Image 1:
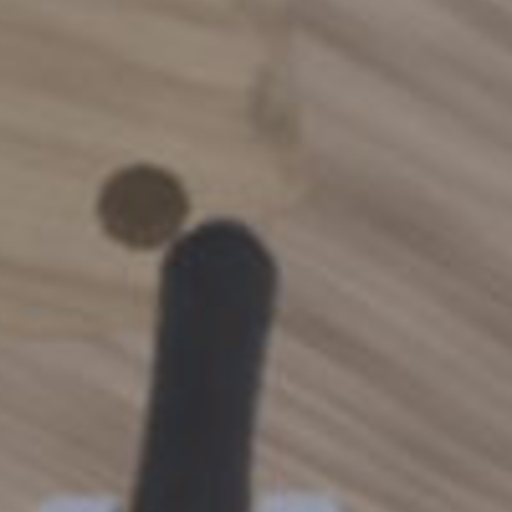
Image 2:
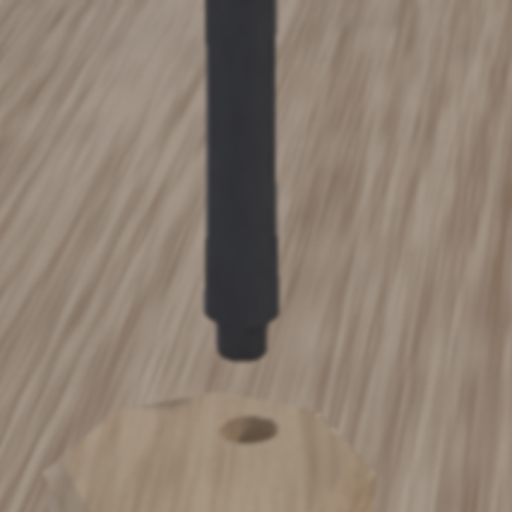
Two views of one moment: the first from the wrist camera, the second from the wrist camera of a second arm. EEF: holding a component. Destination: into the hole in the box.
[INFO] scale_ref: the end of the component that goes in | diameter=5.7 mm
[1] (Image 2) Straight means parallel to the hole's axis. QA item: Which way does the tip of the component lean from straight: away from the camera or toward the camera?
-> The tip leans 5° away from the camera.
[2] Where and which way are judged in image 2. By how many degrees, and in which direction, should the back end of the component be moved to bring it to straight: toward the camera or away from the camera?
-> 5°, away from the camera
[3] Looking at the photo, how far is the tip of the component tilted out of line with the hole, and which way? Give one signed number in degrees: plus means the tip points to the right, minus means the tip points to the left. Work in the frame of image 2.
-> -2°
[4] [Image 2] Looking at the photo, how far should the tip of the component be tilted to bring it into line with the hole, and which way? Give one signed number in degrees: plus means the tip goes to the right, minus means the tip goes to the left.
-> 2°
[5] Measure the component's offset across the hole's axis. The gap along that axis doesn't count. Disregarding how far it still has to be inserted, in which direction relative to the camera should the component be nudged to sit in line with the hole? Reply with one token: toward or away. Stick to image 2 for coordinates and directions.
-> toward
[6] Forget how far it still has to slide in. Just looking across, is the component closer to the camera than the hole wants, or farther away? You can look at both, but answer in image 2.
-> farther away
